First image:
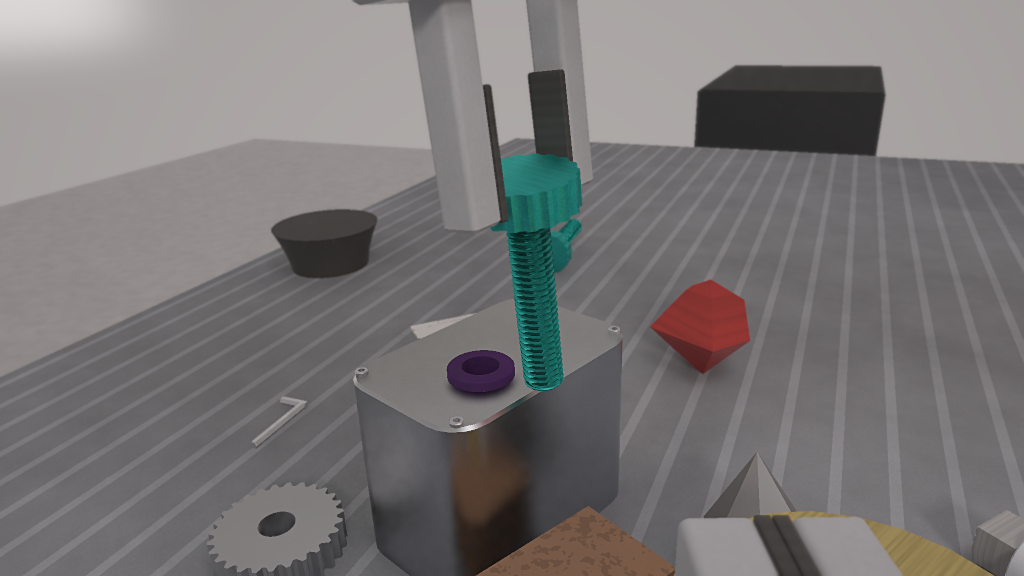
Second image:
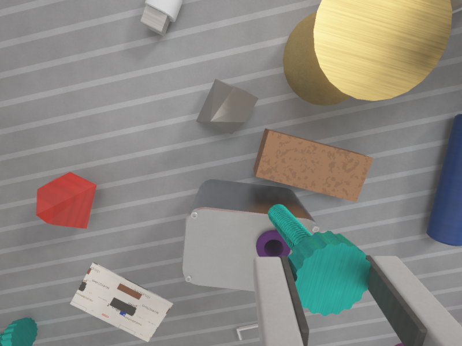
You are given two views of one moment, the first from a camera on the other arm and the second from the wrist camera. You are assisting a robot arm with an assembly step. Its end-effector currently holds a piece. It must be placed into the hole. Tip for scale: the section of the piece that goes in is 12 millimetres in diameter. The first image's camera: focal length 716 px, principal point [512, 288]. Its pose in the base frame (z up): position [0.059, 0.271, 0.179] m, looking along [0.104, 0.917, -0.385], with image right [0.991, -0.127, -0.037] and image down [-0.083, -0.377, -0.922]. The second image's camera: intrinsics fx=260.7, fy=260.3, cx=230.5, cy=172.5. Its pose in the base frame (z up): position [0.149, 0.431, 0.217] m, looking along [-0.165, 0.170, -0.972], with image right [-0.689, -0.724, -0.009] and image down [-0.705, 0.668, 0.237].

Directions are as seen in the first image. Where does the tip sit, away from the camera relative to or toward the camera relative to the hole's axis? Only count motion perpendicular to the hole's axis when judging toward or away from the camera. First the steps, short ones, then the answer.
The first image: tip at [543, 379], hole at [480, 365]
The second image: tip at [277, 213], hole at [273, 248]
Let g be the gap along the axis, d the offset away from the first image's camera, and s the offset to the right in the first image
s ≈ 19.1 mm
In the first image it looks -5.4 mm out along the axis: 0.88 g + 0.48 d - 0.02 s = -5.4
In the second image it looks 7.8 mm across the axis (right is positive): -0.93 d - 0.36 s = 7.8
Solving: g = 2.9 mm, d = -15.8 mm
Final answer: toward
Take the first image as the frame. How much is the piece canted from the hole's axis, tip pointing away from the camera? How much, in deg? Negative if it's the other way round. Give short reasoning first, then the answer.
If it were straight, the piece would be seen about 60° from end-on
It's seen about 53° from end-on
Its back end leans 60 - 53 = 7° toward the camera, so its tip points away from the camera
Final answer: 7
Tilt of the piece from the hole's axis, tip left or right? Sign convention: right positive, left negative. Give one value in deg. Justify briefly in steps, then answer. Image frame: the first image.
Tip at [543, 379]
50 mm back along its center line: [527, 225]
If it were straight, that would be at [540, 216]
The difference has a component of 13.8 px left
At about 3.8 px/mm, that's 13.8 / 3.8 = 3.6 mm
Its back end leans asin(3.6 / 50) = 4° that way, so its tip points right
Final answer: 4
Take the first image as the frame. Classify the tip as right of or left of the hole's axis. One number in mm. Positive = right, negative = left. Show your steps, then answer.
Tip at [543, 379], hole at [480, 365]
Gap along the axis ≈ 2.9 mm
Pushed straight in, it lands at [544, 388]
Its miss has a component of 62.4 px right
Scale that way ≈ 3.27 px/mm
Offset = 62.4 / 3.27 = 19.1 mm
Final answer: 19.1
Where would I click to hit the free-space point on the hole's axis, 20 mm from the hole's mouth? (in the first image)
[477, 307]
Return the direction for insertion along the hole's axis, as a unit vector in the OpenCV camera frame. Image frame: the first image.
[0.04, 0.92, 0.38]
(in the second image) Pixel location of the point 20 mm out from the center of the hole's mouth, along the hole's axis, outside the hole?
[279, 267]
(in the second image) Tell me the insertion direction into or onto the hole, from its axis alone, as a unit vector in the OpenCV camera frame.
[0.01, -0.24, 0.97]
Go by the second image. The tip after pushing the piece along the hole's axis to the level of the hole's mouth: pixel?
[276, 211]
